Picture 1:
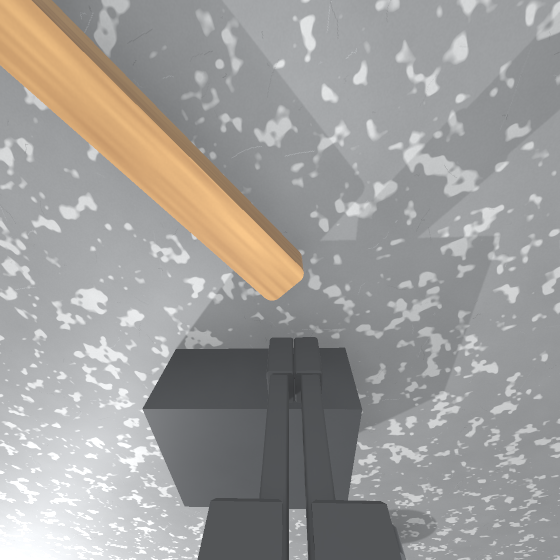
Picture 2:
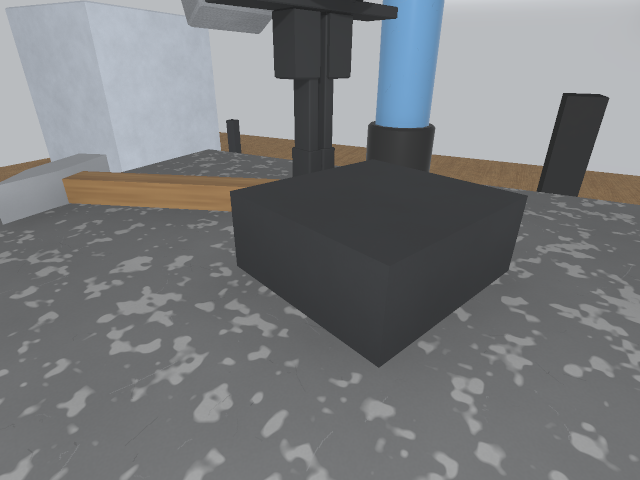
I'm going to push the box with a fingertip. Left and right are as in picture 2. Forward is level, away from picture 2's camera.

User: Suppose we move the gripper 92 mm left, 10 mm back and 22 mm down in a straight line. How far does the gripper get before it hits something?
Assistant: All the way
